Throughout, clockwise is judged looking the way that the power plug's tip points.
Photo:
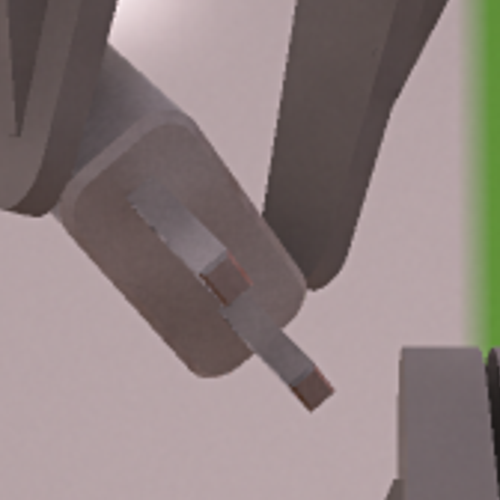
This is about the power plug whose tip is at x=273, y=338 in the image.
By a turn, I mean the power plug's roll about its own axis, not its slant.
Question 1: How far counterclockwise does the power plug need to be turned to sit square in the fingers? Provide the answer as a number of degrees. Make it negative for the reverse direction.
-28
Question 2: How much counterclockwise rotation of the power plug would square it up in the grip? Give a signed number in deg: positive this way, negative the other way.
-28
